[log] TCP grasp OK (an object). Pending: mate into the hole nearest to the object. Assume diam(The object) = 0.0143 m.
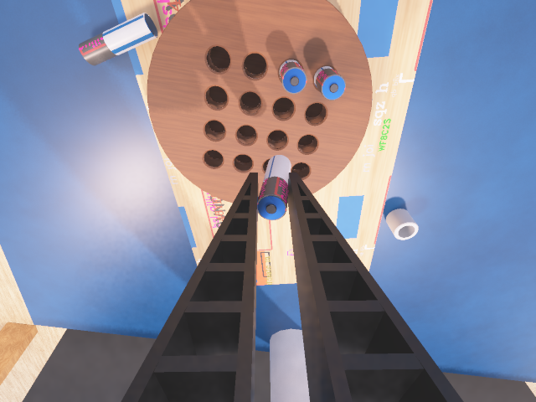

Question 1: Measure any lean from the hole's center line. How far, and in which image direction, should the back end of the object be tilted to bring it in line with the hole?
7° to the right
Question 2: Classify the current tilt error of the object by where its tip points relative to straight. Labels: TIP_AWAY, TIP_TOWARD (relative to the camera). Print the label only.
TIP_AWAY
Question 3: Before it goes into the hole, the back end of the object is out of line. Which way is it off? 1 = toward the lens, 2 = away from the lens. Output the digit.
1
